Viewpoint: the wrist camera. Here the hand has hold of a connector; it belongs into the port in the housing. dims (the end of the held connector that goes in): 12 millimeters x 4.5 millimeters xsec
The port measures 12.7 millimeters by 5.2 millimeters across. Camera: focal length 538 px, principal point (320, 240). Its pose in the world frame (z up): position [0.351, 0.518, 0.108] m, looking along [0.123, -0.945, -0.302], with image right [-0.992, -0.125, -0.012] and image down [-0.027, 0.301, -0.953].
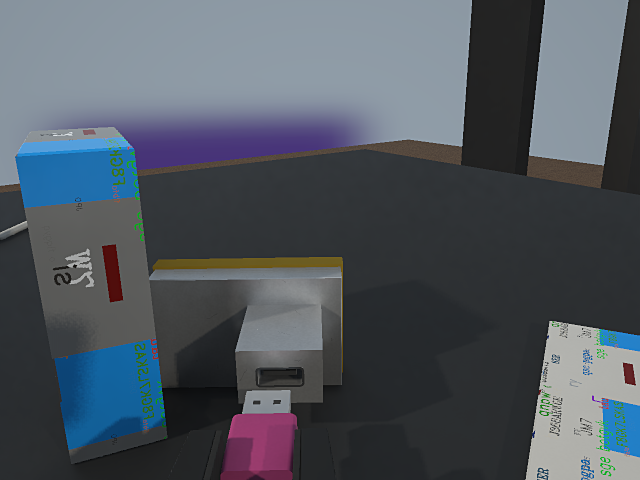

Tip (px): (268, 397)
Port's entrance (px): (279, 377)
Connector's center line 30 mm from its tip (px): (258, 476)
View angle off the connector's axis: 34°
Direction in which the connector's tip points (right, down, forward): [-0.01, -0.30, 0.95]
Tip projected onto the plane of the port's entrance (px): (271, 379)
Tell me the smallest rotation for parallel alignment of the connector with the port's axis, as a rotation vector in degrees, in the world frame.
[0, 0, 0]
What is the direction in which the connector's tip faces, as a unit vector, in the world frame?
[0.14, -0.99, 0.00]
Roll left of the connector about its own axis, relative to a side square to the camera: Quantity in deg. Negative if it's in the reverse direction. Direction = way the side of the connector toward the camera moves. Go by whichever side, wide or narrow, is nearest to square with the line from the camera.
+9
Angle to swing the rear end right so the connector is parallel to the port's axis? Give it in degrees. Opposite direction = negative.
0
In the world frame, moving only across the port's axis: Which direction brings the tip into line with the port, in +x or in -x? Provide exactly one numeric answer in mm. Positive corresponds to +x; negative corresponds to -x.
-2.5
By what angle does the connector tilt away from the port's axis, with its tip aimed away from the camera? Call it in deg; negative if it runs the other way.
0
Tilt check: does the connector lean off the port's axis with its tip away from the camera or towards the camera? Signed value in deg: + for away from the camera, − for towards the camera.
0
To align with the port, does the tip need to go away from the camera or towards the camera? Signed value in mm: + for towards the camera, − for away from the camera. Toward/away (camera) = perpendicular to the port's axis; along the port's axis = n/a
+1.2
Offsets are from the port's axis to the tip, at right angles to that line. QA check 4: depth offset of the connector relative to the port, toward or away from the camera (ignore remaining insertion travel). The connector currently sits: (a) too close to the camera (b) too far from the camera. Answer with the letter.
b
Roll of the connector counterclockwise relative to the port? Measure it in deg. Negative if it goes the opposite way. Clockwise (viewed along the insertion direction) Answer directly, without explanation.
0
